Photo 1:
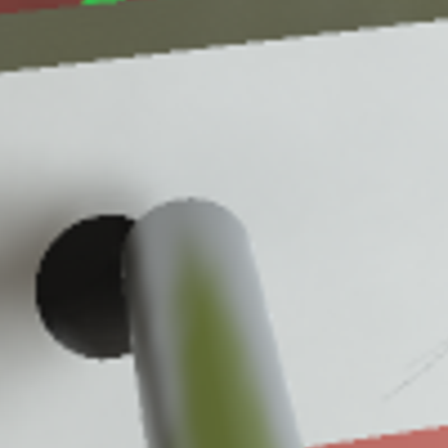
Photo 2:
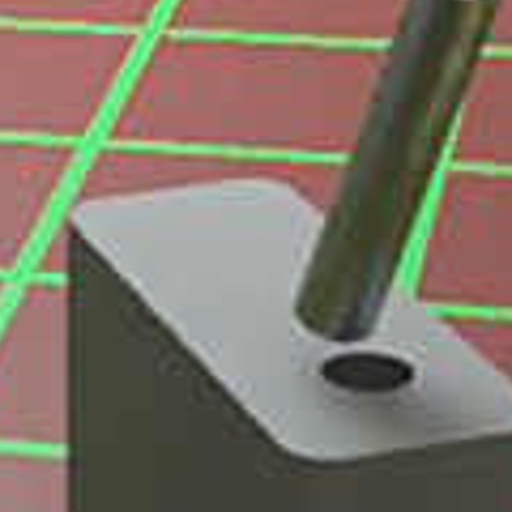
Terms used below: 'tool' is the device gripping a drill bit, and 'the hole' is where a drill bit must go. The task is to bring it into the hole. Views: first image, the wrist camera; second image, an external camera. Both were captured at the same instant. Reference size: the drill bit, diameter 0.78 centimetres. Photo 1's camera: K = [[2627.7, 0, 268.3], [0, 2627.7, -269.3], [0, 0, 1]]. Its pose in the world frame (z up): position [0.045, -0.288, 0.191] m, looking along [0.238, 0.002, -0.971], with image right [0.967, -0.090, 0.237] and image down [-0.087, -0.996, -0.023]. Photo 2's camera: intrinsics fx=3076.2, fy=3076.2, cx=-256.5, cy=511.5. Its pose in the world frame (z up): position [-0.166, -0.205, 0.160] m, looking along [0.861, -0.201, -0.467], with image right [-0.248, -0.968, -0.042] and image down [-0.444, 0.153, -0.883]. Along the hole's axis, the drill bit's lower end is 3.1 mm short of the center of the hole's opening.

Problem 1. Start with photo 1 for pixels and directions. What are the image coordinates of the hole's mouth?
(106, 287)

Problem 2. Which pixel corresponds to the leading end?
(186, 254)

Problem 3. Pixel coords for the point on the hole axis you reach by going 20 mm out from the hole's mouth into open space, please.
(174, 356)

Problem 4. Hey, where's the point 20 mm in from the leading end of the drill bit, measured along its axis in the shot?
(218, 417)

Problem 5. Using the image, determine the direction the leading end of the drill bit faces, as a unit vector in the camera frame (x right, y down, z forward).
[-0.11, -0.23, 0.97]

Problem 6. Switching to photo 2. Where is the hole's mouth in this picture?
(367, 371)

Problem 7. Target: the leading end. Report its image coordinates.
(330, 325)

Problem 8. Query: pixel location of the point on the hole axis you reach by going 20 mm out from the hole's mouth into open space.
(379, 169)

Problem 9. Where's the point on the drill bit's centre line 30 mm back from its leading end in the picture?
(440, 34)

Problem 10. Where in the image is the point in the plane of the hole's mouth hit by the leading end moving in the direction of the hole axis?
(329, 355)

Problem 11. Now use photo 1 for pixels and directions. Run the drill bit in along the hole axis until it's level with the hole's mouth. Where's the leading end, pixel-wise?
(175, 246)

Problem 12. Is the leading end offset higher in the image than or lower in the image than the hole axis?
higher

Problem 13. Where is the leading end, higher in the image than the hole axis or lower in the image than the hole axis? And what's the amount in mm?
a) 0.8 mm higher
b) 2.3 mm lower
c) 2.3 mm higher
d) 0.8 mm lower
c

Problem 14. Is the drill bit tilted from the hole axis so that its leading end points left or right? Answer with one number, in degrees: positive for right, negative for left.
7

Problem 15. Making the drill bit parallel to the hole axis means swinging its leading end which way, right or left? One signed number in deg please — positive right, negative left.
-7

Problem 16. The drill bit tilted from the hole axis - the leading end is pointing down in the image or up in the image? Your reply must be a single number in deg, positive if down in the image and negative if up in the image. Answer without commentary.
-14

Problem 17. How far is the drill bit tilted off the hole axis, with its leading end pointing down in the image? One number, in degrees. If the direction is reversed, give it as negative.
-14

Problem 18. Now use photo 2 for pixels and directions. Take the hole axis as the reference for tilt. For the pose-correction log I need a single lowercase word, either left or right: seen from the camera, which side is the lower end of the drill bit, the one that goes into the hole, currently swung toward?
left

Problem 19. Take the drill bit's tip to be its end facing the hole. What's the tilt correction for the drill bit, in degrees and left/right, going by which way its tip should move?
16° right

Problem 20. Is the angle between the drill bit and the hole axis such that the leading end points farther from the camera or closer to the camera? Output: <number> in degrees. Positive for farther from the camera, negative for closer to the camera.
1
